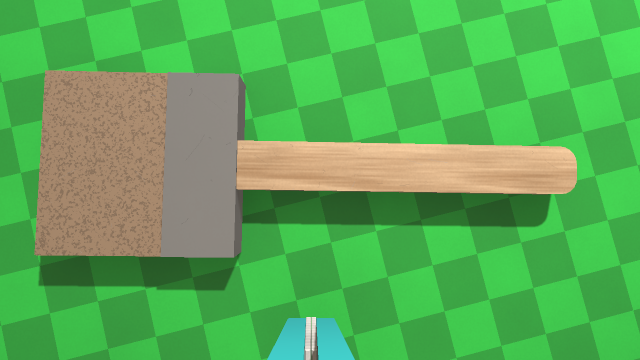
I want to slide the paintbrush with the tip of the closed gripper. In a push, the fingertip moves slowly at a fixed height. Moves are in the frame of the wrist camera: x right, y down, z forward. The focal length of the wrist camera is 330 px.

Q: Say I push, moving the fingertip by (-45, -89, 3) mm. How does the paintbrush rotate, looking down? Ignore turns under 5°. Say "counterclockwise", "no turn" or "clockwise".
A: no turn
